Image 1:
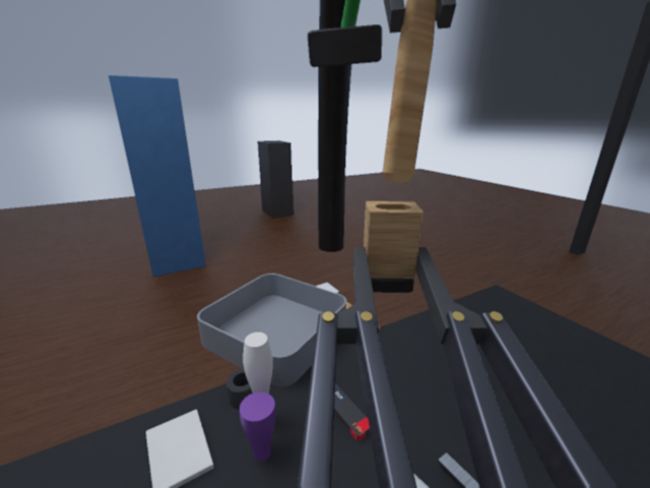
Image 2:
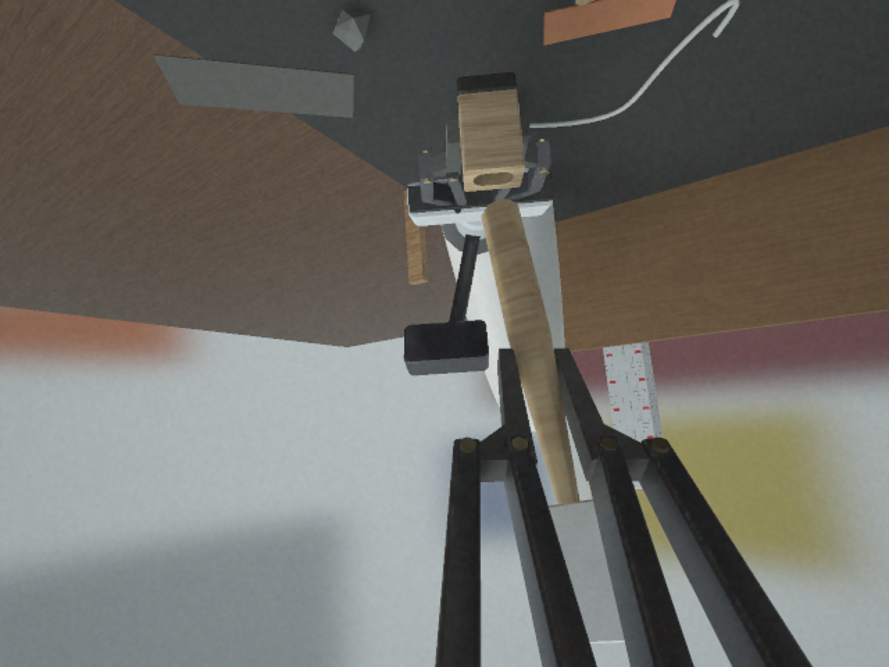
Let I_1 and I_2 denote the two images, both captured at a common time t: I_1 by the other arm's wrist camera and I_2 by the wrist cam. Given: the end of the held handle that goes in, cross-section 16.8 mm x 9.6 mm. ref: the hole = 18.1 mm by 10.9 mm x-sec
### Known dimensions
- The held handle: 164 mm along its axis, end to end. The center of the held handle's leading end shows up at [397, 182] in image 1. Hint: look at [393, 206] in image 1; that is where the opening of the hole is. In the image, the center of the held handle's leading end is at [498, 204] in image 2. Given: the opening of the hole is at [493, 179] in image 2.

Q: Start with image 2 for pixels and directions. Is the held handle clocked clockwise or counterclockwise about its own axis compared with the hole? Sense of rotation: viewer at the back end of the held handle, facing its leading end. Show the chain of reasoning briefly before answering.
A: Across its leading end, its midline runs from [487, 208] to [508, 200]
Matched to the hole, that would run from [486, 206] to [509, 202]
So it's rolled about 20° counterclockwise
Final answer: Counterclockwise

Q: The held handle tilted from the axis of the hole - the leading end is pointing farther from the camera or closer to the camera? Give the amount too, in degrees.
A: 12° farther

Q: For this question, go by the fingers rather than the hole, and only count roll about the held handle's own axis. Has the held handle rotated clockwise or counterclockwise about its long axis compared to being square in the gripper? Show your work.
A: Across its leading end, its midline runs from [487, 208] to [508, 200]
Square in the fingers, that would run from [486, 205] to [509, 203]
So it's rolled about 24° counterclockwise
Final answer: Counterclockwise

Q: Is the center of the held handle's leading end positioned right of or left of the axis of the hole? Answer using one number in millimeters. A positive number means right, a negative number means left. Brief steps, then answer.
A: Leading end at [498, 204], hole at [493, 179]
Gap along the axis ≈ 12.3 mm
Pushed straight in, it lands at [495, 178]
Its miss has a component of 2.2 px right
Scale that way ≈ 2.27 px/mm
Offset = 2.2 / 2.27 = 1.0 mm
Final answer: 1.0

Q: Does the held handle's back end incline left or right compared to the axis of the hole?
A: Right

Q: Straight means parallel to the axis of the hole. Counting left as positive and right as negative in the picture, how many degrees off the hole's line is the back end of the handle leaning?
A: -7°
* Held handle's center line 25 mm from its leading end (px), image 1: [404, 129]
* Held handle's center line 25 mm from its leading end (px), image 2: [509, 252]
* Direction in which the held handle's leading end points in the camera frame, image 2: [-0.15, -0.92, 0.37]
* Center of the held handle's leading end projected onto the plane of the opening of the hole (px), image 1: [394, 206]

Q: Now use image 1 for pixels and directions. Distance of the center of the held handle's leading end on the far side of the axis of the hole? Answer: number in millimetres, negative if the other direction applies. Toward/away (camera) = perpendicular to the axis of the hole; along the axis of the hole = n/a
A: 0.6
